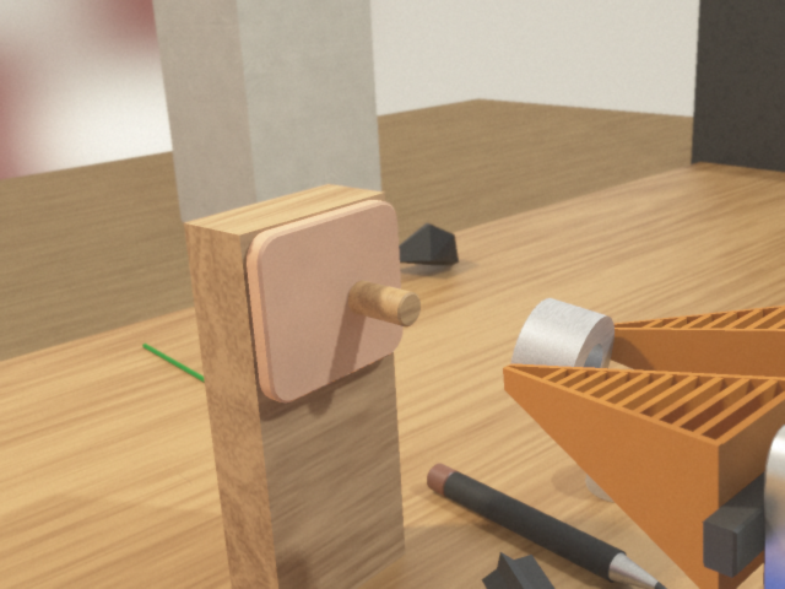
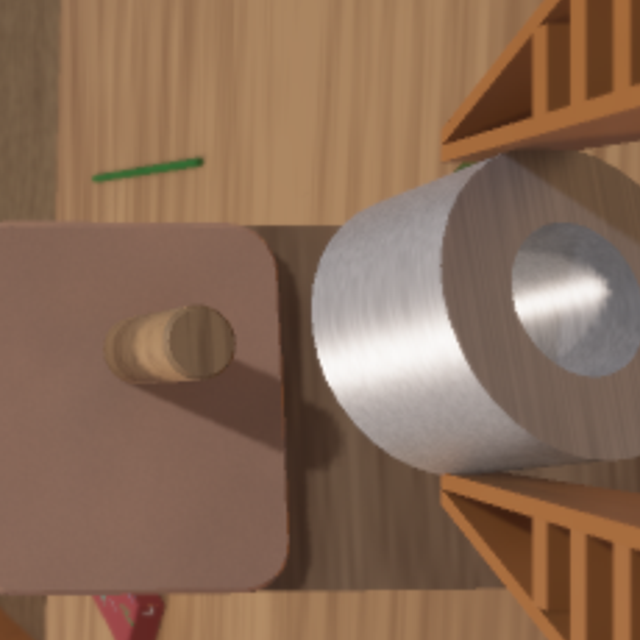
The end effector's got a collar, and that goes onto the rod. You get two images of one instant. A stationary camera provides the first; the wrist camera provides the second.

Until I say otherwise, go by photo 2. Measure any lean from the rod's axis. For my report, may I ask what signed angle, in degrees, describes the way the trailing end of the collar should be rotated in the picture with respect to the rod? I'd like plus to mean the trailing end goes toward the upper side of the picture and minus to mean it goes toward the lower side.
-6°

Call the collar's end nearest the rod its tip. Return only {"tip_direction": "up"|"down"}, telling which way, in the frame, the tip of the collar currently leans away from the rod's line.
{"tip_direction": "down"}

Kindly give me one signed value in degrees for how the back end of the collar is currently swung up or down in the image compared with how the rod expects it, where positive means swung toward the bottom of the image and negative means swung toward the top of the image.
-6°

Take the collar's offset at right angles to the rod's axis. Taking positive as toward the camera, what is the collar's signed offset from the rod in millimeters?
-1.3 mm

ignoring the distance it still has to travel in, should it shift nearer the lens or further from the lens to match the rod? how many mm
nearer the lens, 1.3 mm

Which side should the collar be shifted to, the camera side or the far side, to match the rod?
The camera side, 1.3 mm.

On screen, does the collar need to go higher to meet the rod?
Yes

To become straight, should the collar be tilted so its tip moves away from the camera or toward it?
It should be tilted so its tip moves away from the camera.

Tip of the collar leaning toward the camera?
Yes

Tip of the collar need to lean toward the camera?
No
